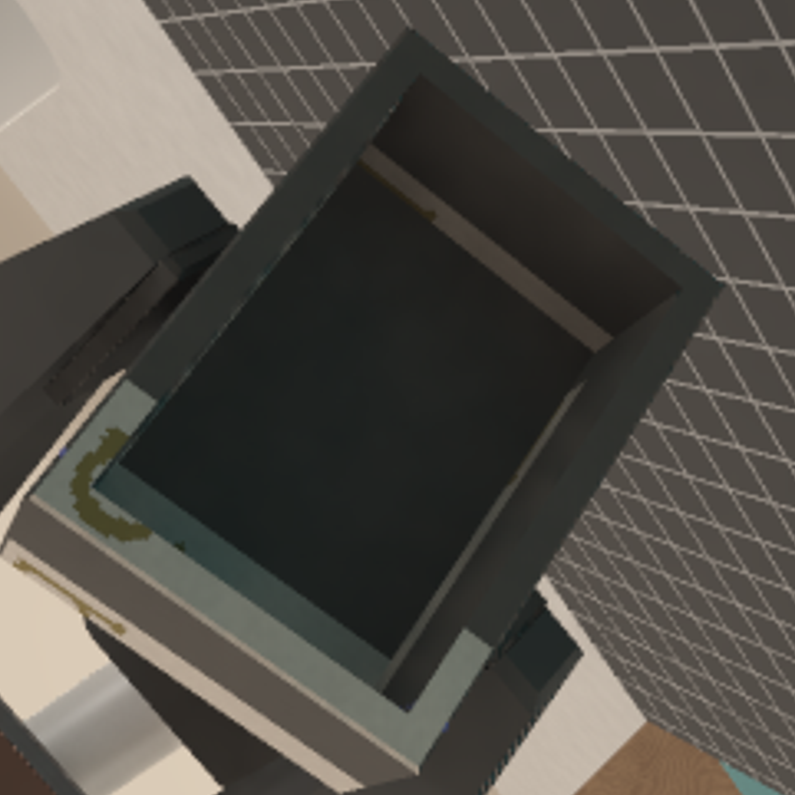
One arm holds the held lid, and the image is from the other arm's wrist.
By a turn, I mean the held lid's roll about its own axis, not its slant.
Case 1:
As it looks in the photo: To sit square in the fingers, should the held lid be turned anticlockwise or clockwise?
Clockwise
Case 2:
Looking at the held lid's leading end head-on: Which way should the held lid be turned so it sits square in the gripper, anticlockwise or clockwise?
Clockwise
